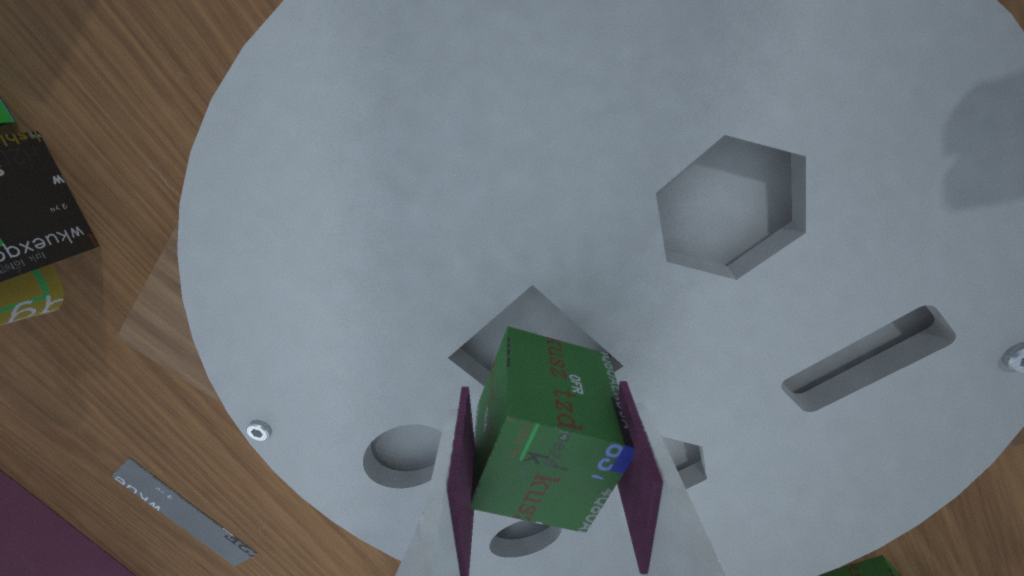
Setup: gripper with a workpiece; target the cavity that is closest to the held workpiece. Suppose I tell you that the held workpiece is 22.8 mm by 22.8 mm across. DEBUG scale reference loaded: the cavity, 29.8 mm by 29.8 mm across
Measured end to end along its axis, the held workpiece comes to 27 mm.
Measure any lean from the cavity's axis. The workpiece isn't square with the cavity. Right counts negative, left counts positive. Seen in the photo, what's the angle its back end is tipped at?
-7°
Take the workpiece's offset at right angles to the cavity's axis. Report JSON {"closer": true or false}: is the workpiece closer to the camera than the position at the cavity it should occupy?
{"closer": true}
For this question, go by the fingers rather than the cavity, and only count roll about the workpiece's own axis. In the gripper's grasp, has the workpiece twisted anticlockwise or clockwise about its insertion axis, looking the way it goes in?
Clockwise
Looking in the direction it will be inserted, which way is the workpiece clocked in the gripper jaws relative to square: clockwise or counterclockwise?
Clockwise
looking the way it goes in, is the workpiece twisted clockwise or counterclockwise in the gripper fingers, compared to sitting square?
clockwise
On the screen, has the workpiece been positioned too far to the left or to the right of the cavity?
It has been positioned too far to the right.
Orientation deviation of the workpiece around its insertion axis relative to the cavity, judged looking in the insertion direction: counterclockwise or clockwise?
counterclockwise
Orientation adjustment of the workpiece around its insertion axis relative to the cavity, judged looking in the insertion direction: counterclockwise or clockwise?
clockwise
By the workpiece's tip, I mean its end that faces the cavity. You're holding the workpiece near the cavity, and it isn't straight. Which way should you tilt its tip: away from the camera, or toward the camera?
toward
